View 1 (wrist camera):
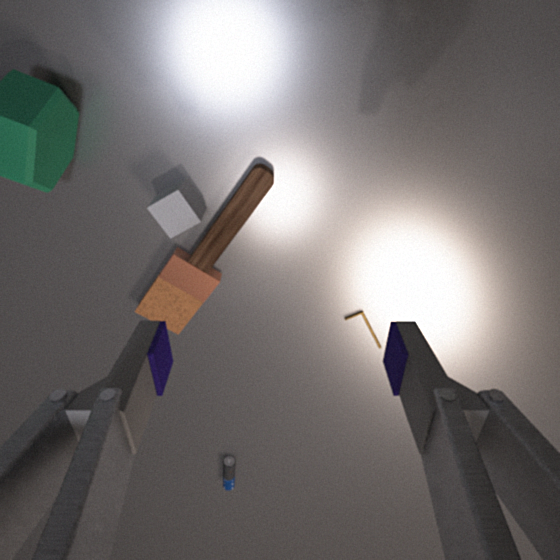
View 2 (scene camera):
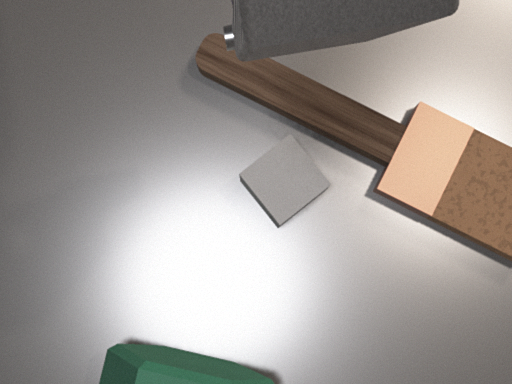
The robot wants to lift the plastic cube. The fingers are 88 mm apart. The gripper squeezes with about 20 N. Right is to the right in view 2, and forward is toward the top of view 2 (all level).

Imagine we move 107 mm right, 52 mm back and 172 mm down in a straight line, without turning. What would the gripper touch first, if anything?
The paintbrush
